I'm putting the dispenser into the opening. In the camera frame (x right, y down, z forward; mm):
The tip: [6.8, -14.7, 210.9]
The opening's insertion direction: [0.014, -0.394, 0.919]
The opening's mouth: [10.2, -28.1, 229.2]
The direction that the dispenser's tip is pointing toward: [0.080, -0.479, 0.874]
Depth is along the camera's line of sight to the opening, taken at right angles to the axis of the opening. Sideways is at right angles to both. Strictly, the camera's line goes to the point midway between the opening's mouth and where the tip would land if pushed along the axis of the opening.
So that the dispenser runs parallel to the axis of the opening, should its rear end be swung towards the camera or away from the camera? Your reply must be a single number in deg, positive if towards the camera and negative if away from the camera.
+5

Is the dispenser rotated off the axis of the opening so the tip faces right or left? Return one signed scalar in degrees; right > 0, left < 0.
+4

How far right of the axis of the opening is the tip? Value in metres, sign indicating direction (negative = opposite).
-0.0036

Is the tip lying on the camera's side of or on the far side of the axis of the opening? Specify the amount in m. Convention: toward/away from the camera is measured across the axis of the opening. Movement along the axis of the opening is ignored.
0.0048 m to the far side
